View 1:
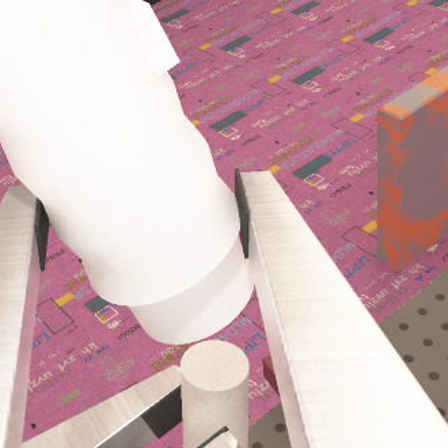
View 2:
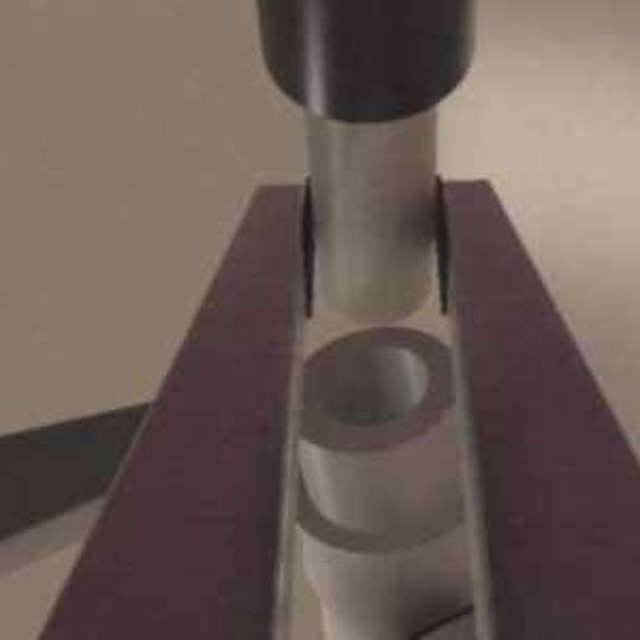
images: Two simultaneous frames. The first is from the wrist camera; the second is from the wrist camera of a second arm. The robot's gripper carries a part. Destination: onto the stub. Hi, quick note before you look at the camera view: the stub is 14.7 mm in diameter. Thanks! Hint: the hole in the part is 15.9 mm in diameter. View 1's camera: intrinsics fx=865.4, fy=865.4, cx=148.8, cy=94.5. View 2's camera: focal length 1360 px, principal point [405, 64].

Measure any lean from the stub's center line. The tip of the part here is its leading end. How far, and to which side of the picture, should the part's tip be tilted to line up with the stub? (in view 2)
8.7° to the right
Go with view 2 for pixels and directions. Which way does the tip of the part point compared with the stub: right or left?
Left
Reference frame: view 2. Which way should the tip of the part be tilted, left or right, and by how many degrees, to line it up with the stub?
Right, 8.7 degrees
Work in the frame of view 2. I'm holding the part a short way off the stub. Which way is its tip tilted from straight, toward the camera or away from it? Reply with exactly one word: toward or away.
away
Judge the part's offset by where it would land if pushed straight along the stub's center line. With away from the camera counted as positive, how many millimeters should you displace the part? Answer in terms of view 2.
4.4 mm
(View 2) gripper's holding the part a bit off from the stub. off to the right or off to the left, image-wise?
to the left
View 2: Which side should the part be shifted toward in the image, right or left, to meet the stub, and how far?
Right, 1.2 mm
